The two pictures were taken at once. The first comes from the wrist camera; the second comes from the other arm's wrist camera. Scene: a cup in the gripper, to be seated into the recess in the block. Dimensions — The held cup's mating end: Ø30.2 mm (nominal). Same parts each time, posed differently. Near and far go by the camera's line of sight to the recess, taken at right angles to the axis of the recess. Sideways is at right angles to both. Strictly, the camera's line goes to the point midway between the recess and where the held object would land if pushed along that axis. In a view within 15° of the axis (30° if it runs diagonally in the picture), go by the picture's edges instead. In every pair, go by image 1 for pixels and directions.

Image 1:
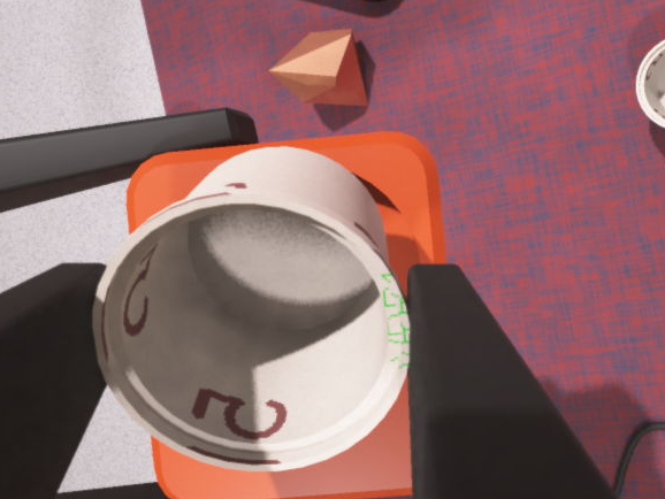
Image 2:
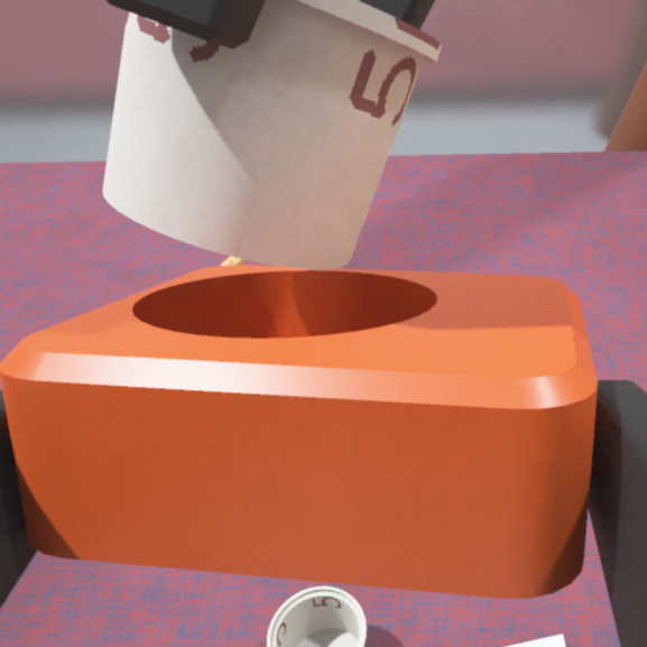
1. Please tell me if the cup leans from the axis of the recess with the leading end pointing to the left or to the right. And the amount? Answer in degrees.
Left, 2°
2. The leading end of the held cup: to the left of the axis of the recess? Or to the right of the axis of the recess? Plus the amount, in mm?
Left, 1.6 mm
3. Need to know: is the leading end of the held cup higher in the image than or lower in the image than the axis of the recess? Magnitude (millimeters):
Higher, 6.4 mm
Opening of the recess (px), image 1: (305, 279)

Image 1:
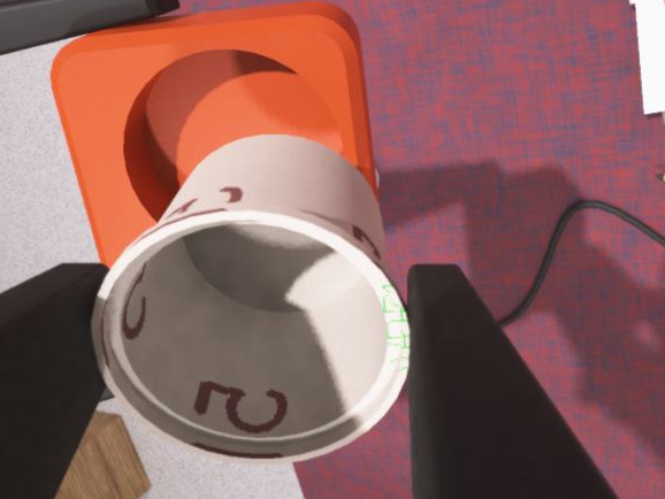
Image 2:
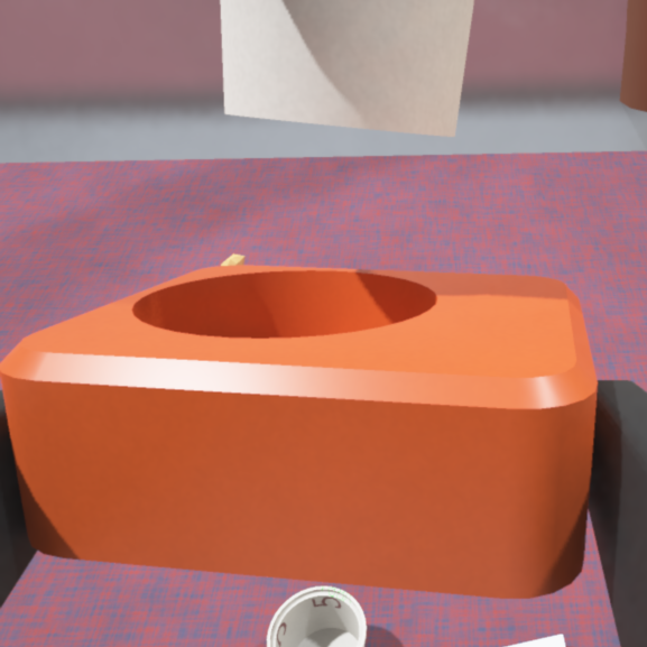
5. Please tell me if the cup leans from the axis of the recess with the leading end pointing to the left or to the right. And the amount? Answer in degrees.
Left, 3°
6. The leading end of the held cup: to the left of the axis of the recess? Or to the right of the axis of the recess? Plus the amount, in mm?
Right, 11.0 mm
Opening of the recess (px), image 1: (234, 159)

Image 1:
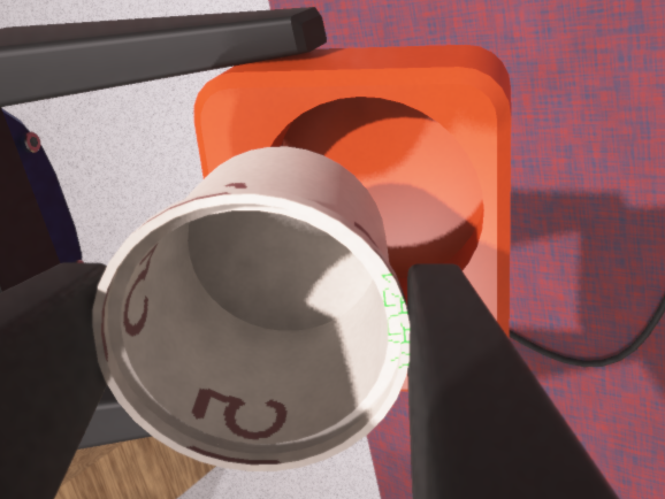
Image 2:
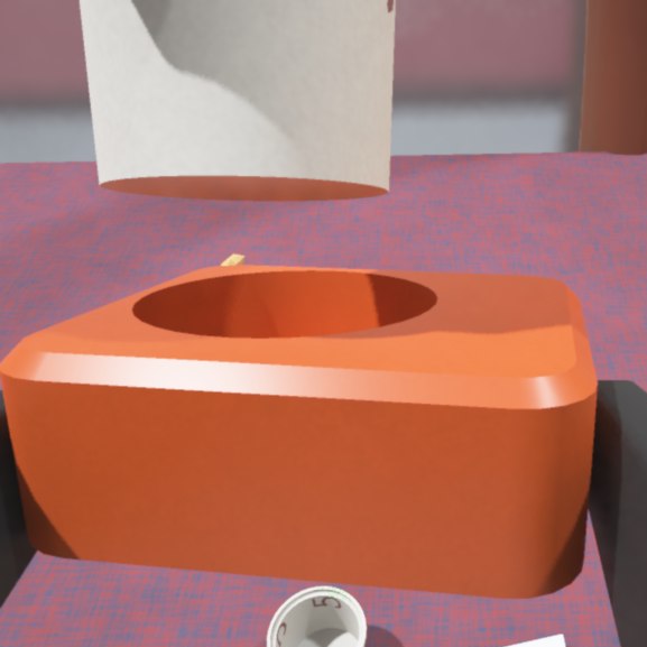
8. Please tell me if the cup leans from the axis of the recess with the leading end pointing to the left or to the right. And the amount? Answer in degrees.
Left, 7°
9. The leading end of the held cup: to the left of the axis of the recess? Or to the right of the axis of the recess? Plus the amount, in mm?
Left, 8.7 mm
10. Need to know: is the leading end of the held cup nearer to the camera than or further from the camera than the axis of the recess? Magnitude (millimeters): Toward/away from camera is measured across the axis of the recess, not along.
Further, 5.0 mm
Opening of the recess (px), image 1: (368, 209)

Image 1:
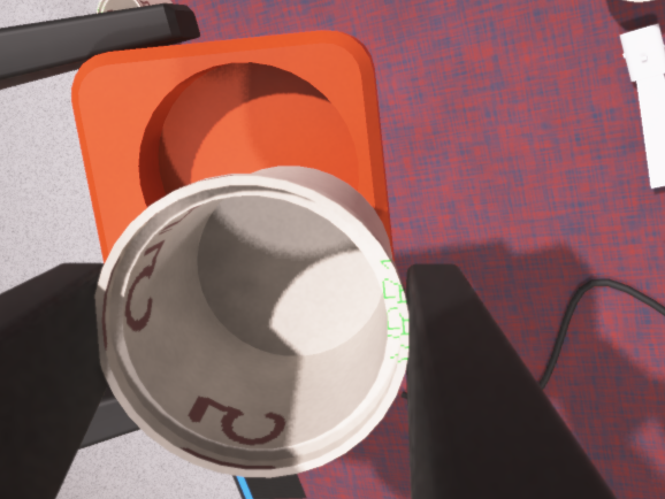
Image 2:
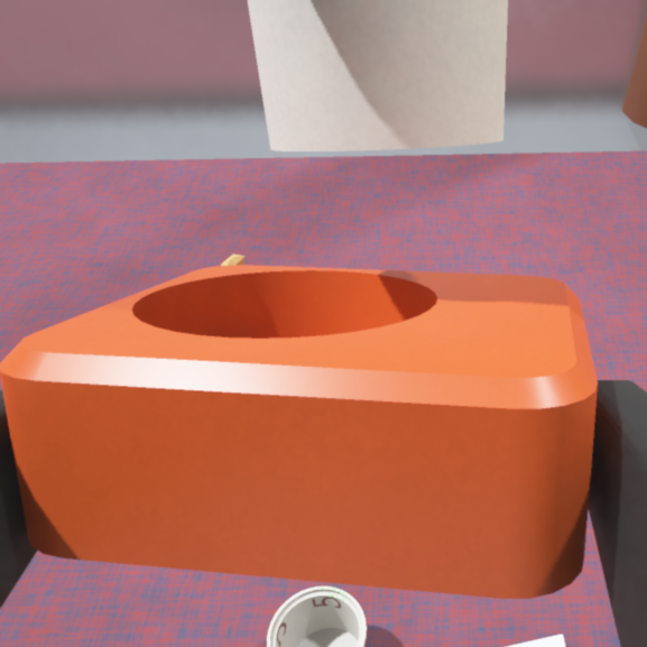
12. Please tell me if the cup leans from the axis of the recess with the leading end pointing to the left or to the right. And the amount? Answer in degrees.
Right, 2°
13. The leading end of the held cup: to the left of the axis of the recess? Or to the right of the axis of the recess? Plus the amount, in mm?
Right, 9.5 mm
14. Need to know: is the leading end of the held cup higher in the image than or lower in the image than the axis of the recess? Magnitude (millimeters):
Lower, 10.3 mm
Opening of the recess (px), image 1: (249, 174)

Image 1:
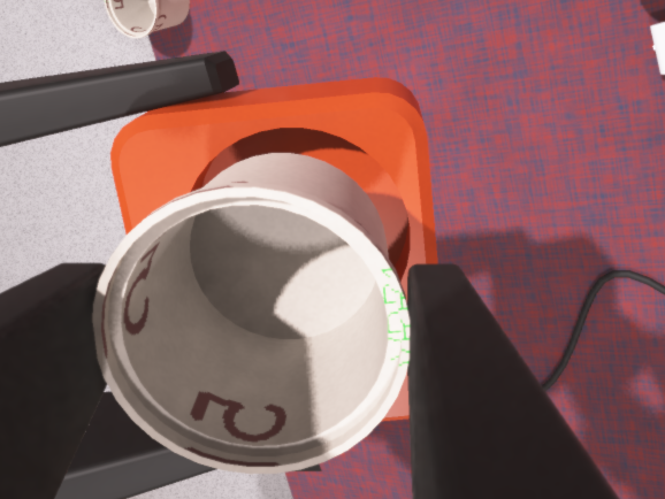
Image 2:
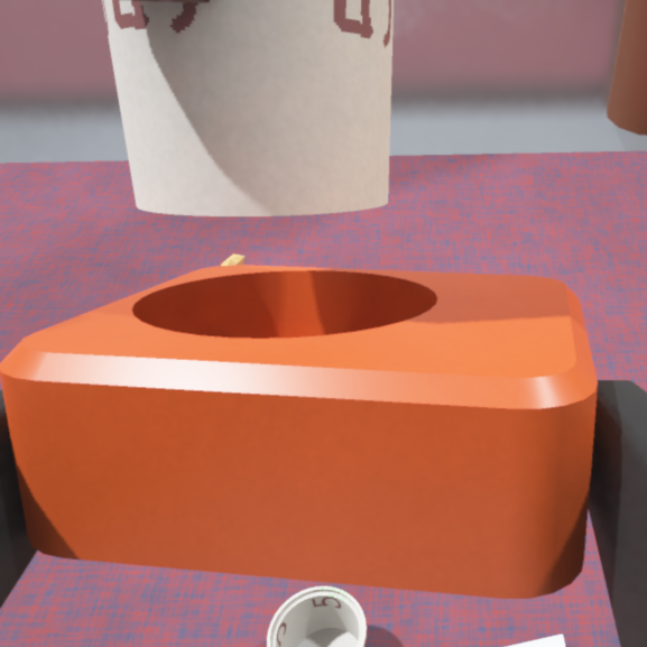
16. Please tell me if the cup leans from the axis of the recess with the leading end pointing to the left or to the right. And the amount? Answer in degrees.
0°
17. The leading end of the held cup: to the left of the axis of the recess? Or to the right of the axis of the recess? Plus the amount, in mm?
Left, 1.0 mm
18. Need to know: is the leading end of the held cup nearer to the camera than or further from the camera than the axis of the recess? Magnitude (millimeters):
Nearer, 2.4 mm
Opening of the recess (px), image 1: (296, 239)
